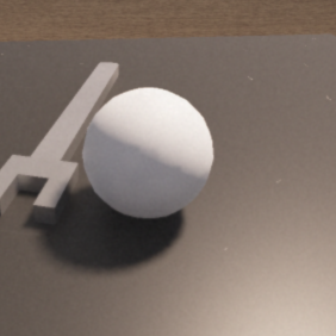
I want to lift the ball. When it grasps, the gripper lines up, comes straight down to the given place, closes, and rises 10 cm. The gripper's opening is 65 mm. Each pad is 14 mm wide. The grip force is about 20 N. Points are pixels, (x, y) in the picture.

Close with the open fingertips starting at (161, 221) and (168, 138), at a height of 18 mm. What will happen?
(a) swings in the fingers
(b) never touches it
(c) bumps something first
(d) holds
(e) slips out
d
